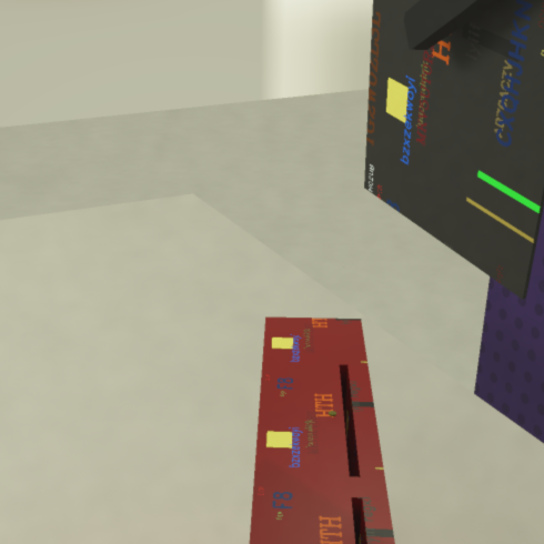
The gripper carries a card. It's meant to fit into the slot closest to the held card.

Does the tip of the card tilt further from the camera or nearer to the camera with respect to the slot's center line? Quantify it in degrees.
14° further
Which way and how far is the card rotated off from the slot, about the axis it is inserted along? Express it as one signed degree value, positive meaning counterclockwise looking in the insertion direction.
+32°
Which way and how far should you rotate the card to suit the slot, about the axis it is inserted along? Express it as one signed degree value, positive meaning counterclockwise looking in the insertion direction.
-32°
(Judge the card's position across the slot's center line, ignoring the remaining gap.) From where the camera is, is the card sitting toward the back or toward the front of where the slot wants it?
front
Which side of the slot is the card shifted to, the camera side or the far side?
The camera side, 3.8 mm.
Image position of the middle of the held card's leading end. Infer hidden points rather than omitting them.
(437, 238)
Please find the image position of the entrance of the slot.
(348, 414)
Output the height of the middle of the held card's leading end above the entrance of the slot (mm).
49.0
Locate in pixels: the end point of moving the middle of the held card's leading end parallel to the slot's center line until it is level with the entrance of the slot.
(417, 429)
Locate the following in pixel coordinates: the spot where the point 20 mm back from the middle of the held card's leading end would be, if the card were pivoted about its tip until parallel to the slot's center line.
(446, 148)
